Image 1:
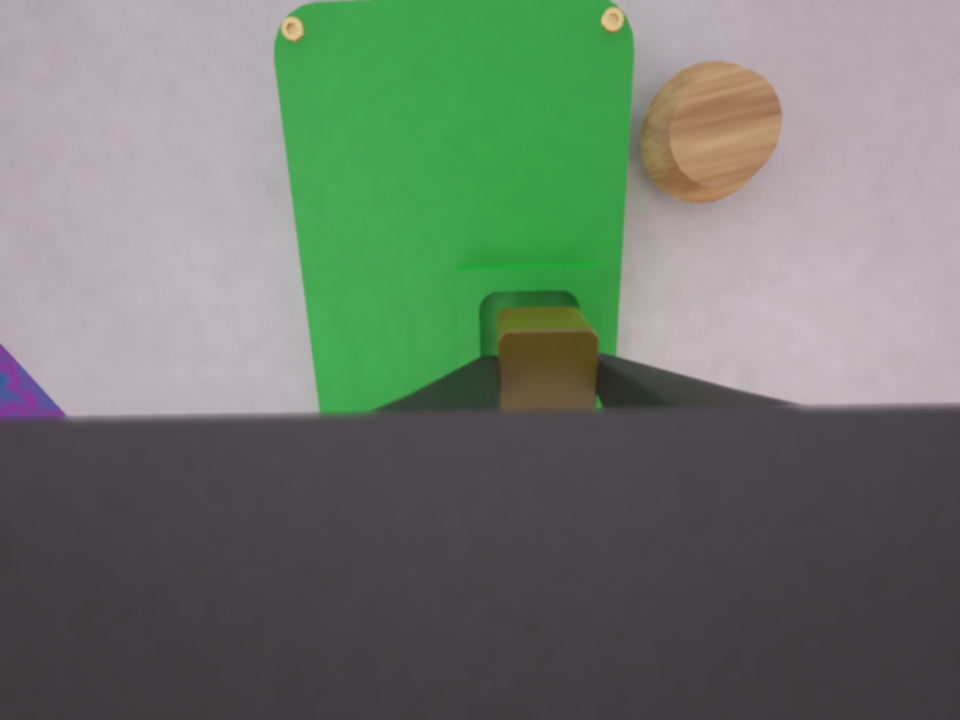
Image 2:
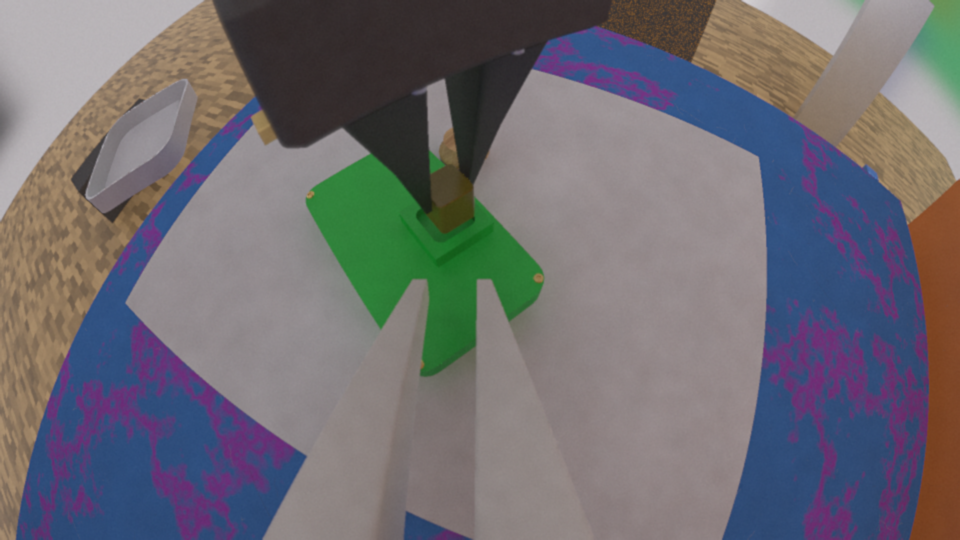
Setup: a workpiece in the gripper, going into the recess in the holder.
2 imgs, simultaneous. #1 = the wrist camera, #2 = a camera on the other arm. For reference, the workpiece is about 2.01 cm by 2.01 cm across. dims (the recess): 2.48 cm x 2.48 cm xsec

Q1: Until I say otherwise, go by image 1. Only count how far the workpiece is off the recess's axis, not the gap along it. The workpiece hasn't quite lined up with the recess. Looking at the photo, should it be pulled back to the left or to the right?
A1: It should be pulled back to the left.
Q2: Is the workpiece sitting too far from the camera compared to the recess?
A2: Yes
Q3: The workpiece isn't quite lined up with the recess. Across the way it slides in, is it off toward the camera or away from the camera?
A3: away
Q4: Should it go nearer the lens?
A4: Yes
